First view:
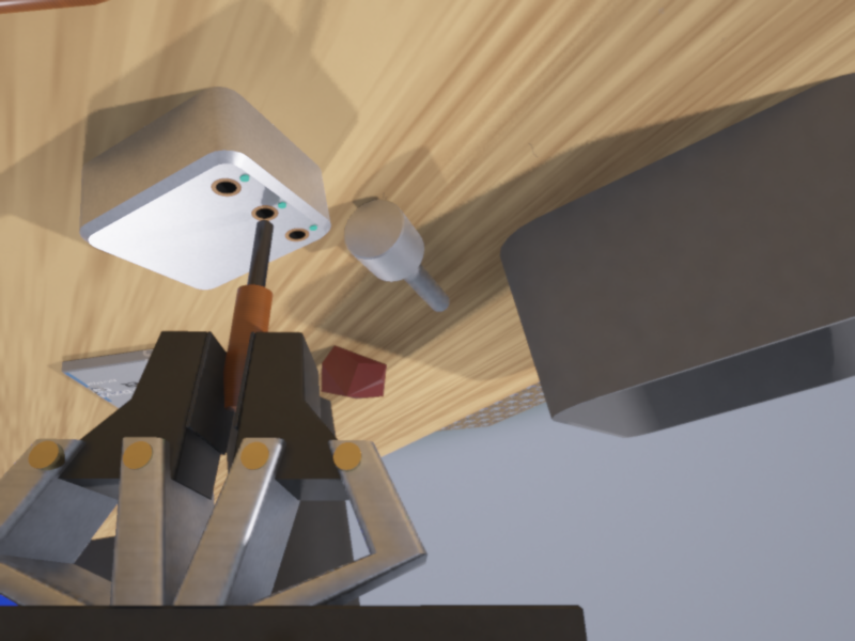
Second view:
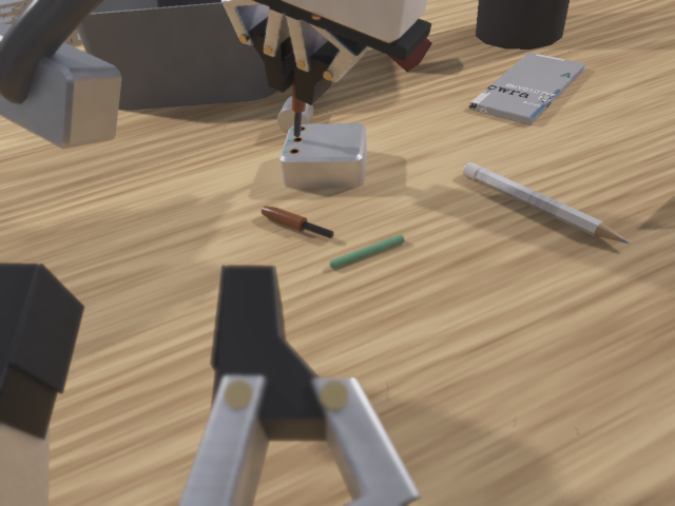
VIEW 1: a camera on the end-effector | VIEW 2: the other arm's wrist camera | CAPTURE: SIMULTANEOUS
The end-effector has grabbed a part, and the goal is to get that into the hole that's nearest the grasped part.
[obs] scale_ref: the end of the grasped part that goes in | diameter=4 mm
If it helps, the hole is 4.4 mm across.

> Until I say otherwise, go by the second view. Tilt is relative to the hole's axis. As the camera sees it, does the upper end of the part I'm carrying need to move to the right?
No
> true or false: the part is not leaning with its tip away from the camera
false
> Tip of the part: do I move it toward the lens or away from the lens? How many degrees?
Toward the lens, 8°
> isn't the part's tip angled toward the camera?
no
